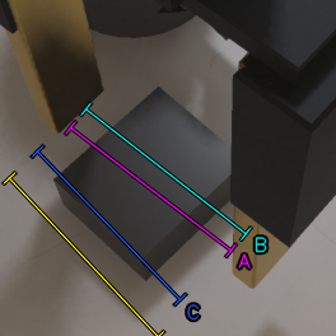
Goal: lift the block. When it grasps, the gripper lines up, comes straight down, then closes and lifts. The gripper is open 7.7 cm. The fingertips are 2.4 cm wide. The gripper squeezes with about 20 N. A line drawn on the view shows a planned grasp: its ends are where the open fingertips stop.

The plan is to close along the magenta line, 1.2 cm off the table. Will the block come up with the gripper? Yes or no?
Yes
